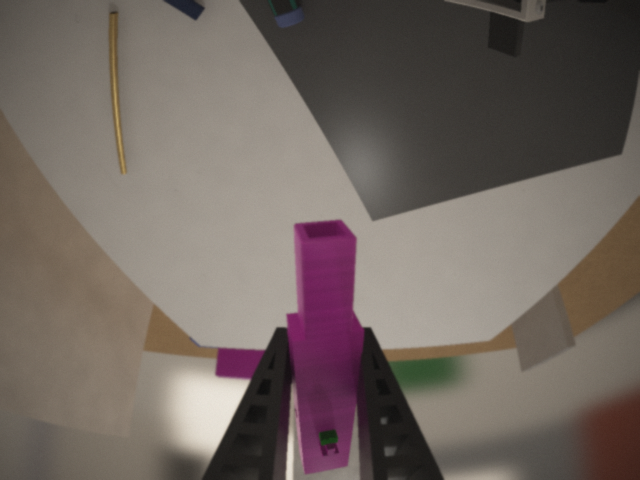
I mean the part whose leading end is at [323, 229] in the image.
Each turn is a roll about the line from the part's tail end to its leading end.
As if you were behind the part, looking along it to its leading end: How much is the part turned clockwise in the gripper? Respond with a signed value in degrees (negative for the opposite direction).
13.1
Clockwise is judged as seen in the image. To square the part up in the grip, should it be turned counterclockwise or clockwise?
Clockwise
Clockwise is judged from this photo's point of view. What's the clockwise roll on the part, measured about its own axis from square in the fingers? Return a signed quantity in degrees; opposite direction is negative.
-13.1
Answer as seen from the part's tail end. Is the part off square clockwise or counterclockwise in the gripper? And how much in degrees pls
13.1 degrees clockwise
